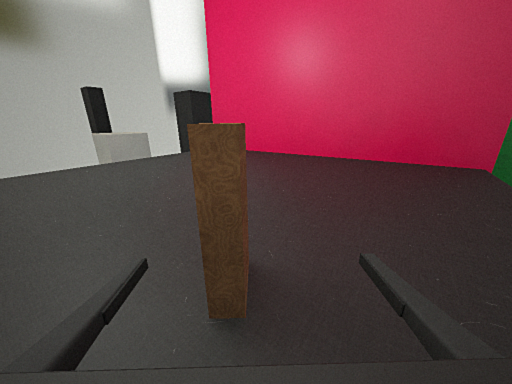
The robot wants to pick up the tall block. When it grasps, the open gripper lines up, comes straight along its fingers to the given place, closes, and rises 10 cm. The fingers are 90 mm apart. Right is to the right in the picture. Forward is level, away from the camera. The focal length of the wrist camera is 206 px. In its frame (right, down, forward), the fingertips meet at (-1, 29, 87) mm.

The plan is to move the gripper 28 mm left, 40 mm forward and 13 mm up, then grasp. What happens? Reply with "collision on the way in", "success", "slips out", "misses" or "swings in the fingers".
success

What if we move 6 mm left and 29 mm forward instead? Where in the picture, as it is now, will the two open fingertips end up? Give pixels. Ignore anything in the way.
(163, 228) and (324, 225)

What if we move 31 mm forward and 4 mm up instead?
(174, 221) and (334, 218)

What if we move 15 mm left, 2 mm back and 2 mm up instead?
(108, 262) and (327, 257)

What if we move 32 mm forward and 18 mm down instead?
(180, 252) and (329, 249)

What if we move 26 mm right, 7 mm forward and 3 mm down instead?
(212, 257) and (405, 252)

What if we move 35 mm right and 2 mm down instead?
(231, 265) and (440, 260)

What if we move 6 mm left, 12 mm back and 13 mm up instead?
(105, 252) and (362, 247)
